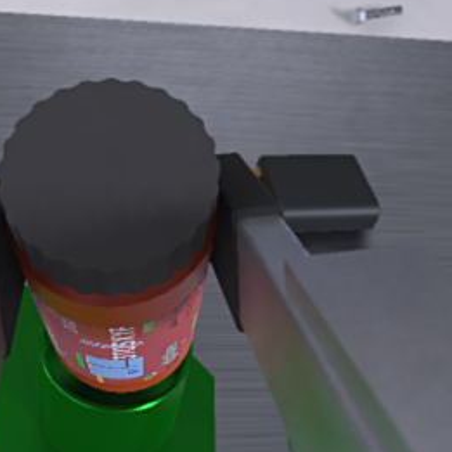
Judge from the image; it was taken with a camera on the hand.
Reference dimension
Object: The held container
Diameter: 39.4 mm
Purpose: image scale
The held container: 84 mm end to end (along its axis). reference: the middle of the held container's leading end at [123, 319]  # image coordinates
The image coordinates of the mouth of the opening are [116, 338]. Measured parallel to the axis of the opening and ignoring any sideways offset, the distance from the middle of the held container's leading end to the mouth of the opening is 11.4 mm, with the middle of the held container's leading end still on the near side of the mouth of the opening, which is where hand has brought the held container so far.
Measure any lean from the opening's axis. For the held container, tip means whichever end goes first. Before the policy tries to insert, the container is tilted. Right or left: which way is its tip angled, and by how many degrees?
Right, 4 degrees
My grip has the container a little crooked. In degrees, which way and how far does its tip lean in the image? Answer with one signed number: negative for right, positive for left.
-4°
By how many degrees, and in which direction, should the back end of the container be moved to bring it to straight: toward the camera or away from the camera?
17°, away from the camera
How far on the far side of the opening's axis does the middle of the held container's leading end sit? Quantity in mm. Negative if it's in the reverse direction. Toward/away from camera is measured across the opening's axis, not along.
-1
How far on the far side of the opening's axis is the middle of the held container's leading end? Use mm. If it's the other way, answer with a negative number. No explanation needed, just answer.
-1
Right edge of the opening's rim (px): [187, 347]
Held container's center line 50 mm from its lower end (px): [116, 247]
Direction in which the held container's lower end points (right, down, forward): [-0.02, 0.51, 0.86]
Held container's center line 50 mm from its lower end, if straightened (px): [141, 193]
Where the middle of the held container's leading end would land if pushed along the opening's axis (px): [120, 342]
